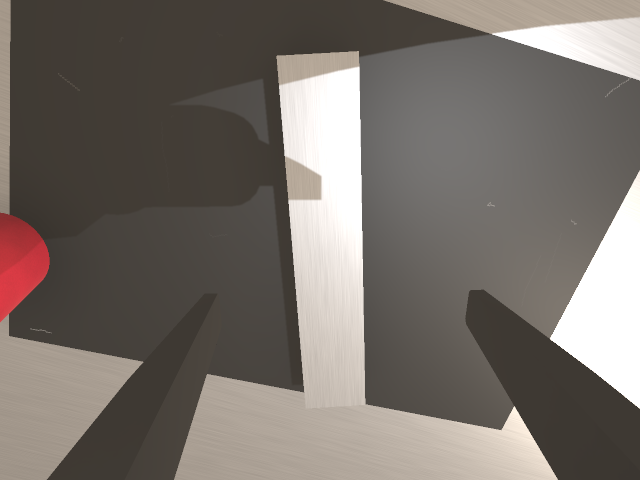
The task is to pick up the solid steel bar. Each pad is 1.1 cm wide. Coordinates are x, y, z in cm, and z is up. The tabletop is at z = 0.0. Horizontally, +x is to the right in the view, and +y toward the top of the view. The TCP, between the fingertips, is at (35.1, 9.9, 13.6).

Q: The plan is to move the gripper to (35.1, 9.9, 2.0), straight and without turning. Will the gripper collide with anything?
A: No.

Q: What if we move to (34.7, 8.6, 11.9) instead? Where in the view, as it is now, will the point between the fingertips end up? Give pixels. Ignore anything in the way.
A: (326, 317)

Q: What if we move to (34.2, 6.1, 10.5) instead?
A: (312, 353)
